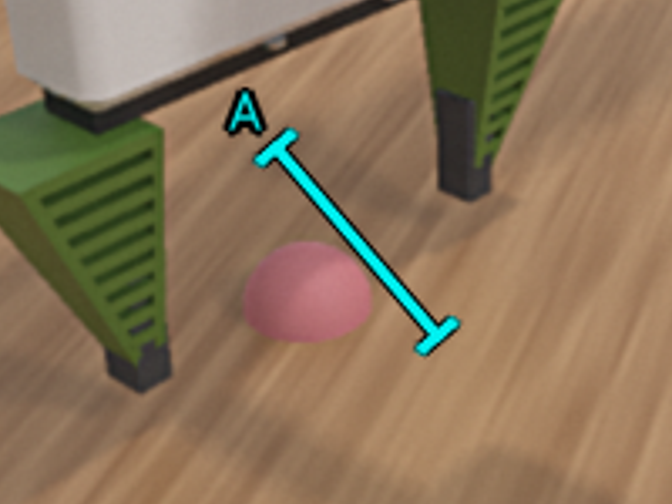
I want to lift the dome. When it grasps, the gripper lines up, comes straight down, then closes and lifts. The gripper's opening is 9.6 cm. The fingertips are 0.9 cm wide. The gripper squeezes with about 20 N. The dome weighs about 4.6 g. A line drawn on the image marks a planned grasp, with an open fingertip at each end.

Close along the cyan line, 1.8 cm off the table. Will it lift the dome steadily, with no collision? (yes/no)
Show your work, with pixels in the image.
Open fingertips: (276, 147) and (437, 335)
Way in: clear.
Between the pads: nothing. They close 0.4 cm short of it.
Answer: no
